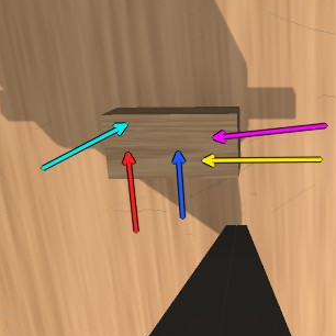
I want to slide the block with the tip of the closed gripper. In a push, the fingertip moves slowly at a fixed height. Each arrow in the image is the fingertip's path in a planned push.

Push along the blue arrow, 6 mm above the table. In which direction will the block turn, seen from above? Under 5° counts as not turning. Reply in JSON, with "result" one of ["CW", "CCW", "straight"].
{"result": "straight"}

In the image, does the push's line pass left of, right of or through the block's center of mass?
Through it
